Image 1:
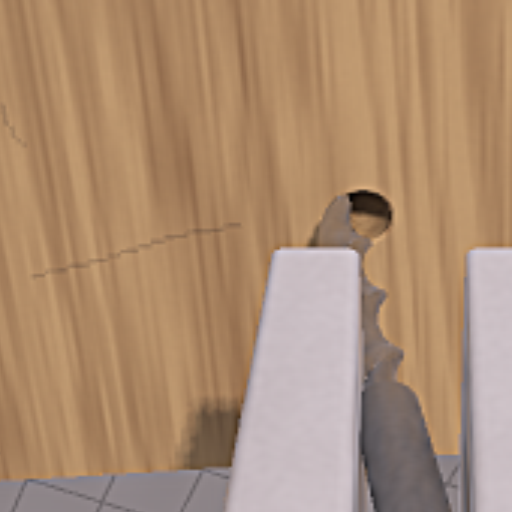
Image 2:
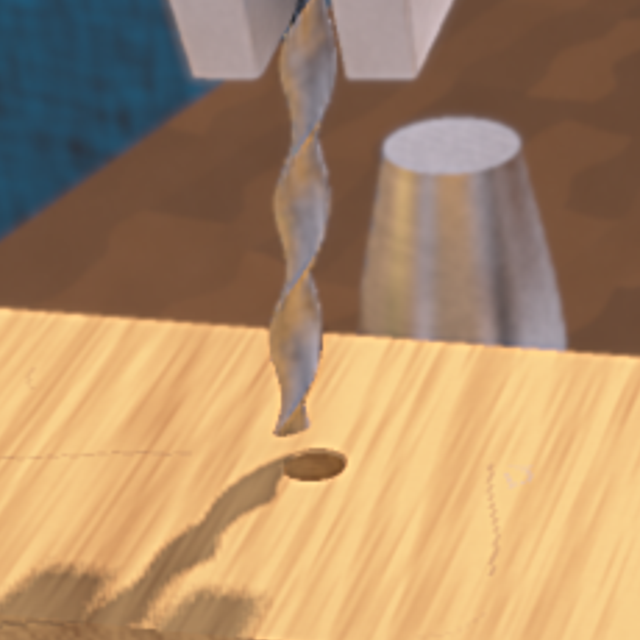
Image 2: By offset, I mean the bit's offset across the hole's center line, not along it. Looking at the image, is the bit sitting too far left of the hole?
Yes
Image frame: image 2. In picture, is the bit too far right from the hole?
No
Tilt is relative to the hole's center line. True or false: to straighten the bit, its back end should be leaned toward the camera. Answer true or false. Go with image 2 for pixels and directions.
true
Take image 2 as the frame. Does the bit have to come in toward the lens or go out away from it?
in
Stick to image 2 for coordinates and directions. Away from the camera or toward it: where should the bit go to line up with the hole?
Toward it
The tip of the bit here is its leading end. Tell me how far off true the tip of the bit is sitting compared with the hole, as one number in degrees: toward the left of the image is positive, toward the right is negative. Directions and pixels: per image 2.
7°
